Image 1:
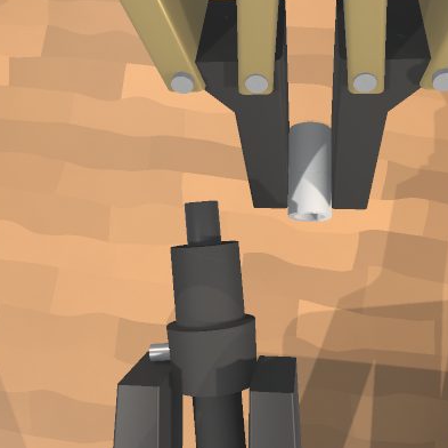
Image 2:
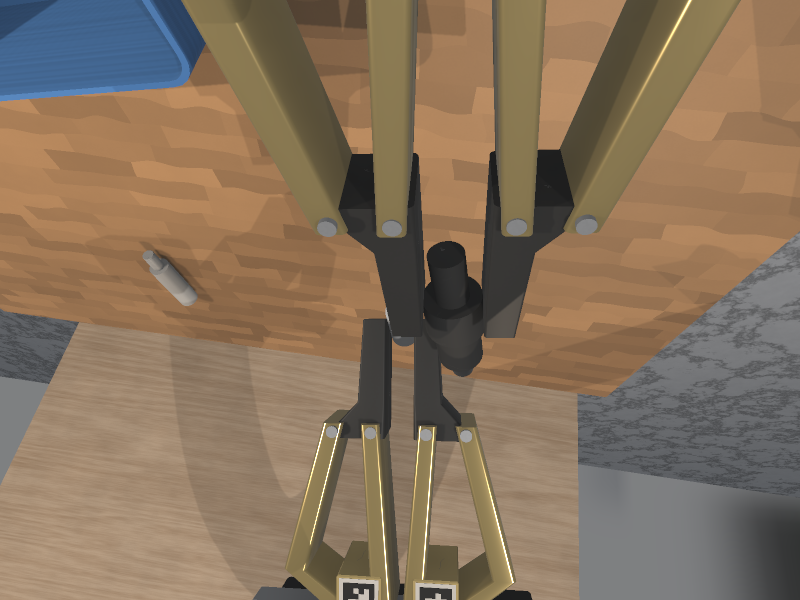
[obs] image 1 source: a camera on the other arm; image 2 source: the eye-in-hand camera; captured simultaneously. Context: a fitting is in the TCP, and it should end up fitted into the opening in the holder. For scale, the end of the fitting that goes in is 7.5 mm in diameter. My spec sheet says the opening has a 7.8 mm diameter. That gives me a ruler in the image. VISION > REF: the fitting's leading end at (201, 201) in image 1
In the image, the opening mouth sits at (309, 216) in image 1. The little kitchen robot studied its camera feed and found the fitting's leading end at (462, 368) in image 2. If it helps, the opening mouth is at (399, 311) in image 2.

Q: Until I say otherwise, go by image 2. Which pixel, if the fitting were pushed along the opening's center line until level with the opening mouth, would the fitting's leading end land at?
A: (462, 370)
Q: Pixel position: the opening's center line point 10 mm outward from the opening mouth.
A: (397, 299)
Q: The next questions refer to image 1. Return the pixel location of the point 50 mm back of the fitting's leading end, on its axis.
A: (219, 431)
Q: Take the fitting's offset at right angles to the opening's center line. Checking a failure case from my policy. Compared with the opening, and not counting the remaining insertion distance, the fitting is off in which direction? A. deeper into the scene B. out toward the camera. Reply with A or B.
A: B
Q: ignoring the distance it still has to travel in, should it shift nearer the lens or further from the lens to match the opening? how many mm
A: further from the lens, 21.2 mm
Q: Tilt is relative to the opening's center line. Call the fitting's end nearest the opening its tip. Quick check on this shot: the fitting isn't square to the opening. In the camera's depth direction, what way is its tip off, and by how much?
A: Toward the camera, 15°
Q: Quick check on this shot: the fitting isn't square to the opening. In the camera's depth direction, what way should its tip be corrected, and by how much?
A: Away from the camera, 15°
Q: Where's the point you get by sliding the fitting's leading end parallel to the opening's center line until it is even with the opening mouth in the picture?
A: (201, 190)
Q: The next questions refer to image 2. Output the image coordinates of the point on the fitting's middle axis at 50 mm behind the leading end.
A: (448, 271)
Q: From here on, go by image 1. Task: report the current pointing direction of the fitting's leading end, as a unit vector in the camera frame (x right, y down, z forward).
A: [-0.09, -0.99, 0.06]
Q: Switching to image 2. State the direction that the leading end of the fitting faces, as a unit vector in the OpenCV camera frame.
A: [0.17, 0.65, 0.74]
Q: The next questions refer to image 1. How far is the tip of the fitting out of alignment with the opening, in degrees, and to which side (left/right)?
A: 7 degrees, left
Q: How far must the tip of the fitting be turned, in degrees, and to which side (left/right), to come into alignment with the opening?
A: 7 degrees, right
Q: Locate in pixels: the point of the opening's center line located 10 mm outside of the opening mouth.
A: (309, 255)
